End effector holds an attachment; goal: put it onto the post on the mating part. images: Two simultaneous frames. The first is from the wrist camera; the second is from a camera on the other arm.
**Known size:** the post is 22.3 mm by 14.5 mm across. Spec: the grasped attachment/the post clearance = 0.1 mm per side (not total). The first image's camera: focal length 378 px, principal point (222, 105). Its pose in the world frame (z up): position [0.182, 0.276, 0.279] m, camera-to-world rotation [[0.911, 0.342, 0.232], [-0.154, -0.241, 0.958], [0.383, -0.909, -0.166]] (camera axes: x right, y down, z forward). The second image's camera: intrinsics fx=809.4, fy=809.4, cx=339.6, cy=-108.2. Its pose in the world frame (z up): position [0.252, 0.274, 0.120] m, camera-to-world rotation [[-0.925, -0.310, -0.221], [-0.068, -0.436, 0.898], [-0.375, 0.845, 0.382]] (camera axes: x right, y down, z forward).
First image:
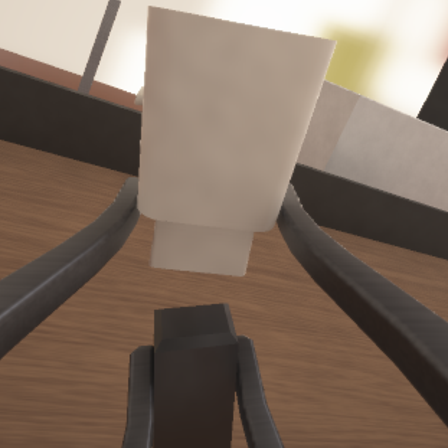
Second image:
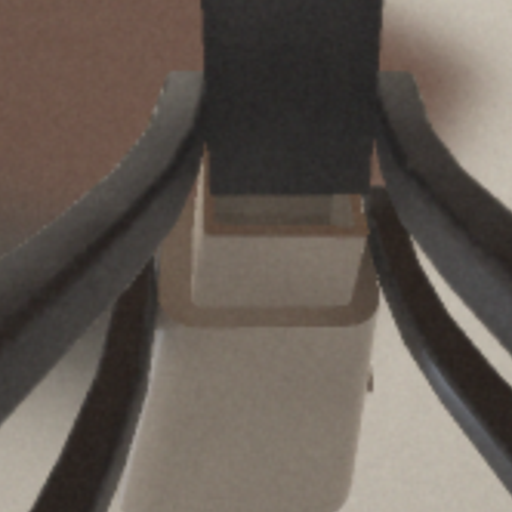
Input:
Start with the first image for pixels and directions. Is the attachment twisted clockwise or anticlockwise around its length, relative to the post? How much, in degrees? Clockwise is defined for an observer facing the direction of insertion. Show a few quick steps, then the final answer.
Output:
Across its leading end, its midline runs from (151, 246) to (240, 256)
Matched to the post, that would run from (151, 249) to (240, 254)
So it's rolled about 5° clockwise
=> 5° clockwise

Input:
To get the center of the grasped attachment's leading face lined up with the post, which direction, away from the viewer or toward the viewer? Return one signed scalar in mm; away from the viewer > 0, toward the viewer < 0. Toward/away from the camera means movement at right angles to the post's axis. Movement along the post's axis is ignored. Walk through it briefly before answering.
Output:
The first image: leading end at (196, 251), post at (194, 320)
The second image: leading end at (282, 189), post at (290, 167)
Let g be the gap along the axis, d the offset away from the first image's camera, and s the offset to the right in the first image
s ≈ -0.2 mm
In the first image it looks 17.6 mm out along the axis: 0.73 g + 0.69 d = 17.6
In the second image it looks 3.5 mm out along the axis: 0.71 g - 0.69 d + 0.1 s = 3.5
Solving: g = 14.7 mm, d = 10.0 mm
=> -10.0

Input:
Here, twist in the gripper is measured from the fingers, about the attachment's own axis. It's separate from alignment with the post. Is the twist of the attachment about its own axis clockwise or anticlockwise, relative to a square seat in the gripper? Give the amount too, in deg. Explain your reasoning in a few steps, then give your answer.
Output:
Across its leading end, its midline runs from (151, 246) to (240, 256)
Square in the fingers, that would run from (151, 244) to (241, 258)
So it's rolled about 4° anticlockwise
=> 4° anticlockwise

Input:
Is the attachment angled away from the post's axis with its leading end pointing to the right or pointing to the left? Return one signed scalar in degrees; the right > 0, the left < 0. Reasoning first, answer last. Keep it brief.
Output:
Leading end at (196, 251)
50 mm back along its center line: (227, 87)
If it were straight, that would be at (203, 85)
The difference has a component of 24.5 px to the right
At about 3.74 px/mm, that's 24.5 / 3.74 = 6.6 mm
Its tail end leans asin(6.6 / 50) = 8° that way, so its leading end points to the left
=> -8

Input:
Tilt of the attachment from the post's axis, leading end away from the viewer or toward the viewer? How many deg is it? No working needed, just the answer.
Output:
1° toward
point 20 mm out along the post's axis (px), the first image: (197, 257)
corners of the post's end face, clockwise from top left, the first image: (161, 308), (223, 303), (230, 332), (162, 339)
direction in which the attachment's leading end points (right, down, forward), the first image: [-0.18, 0.96, 0.21]
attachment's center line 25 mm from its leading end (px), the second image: (263, 291)
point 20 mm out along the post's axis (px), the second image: (288, 262)
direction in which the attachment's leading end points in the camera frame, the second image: [0.17, -0.89, -0.42]
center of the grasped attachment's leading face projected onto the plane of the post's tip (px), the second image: (283, 121)
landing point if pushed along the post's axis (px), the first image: (195, 294)

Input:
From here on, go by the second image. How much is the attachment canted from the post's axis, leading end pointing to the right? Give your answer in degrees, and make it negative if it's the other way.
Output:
8

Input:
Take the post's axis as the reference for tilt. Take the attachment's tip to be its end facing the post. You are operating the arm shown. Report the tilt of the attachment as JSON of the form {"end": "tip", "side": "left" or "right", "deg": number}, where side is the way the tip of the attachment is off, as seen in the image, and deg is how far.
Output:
{"end": "tip", "side": "right", "deg": 8}
